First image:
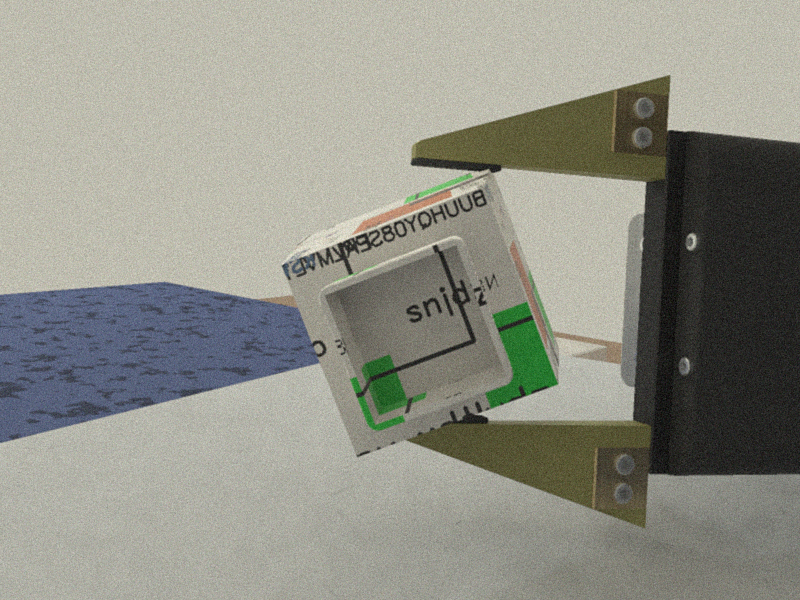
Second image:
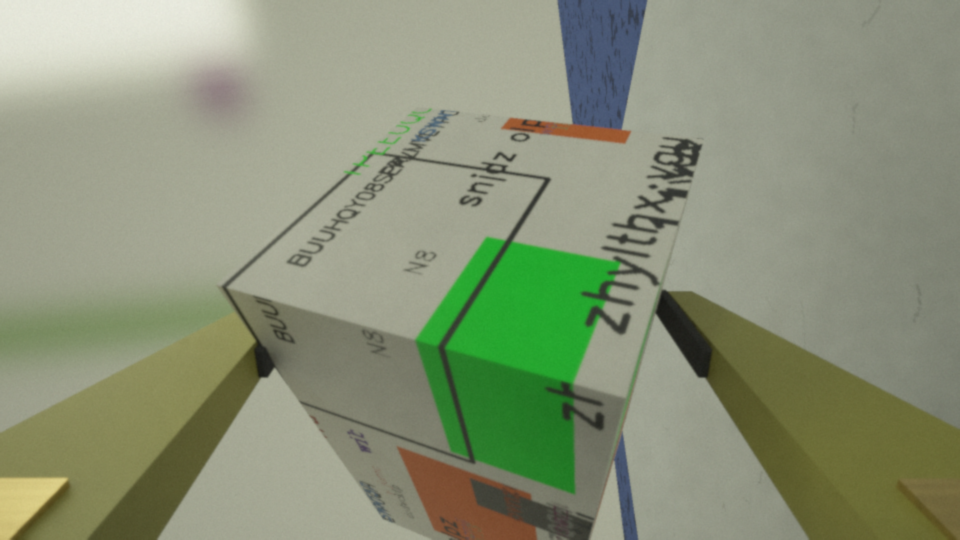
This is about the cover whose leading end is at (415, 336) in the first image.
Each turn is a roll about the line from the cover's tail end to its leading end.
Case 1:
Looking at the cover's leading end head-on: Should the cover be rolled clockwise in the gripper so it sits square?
Yes
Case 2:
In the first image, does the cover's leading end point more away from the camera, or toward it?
Toward
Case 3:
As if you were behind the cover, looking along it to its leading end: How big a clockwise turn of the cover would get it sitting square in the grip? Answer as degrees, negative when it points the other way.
-24
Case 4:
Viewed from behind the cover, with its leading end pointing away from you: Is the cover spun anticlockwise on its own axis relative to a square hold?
No
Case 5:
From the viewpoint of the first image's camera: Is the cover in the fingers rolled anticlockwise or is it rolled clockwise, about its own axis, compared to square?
Anticlockwise
